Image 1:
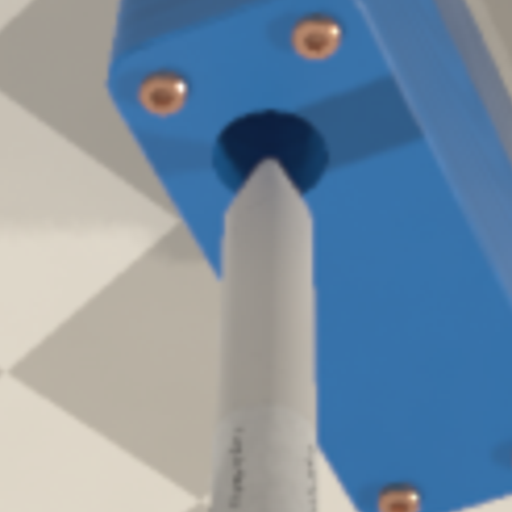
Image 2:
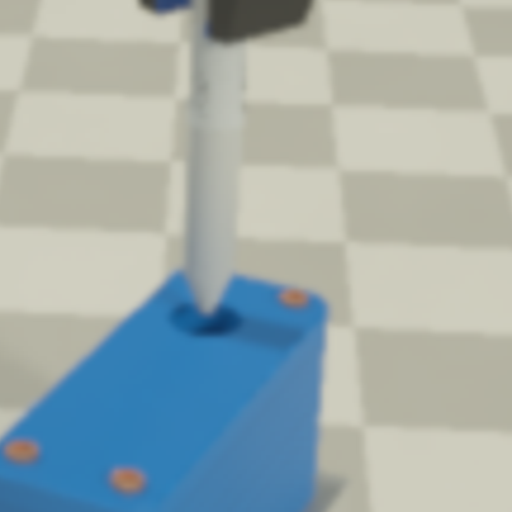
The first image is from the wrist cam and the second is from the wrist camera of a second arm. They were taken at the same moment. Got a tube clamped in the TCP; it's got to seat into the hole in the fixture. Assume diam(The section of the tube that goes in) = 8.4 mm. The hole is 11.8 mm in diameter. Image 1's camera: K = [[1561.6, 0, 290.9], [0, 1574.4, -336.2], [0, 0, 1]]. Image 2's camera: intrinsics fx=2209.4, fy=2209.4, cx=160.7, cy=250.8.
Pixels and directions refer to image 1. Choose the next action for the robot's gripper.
It's lined up and straight, so push it straight in.
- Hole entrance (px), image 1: (270, 157)
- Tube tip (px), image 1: (268, 168)
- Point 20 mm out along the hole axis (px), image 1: (267, 311)
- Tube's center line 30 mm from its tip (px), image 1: (265, 421)
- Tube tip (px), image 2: (206, 309)
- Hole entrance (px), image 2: (205, 319)
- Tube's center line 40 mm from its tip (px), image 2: (217, 70)
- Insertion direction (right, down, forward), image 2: [-0.04, 0.90, 0.44]
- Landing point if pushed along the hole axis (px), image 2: (205, 318)
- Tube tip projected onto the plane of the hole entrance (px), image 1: (269, 156)
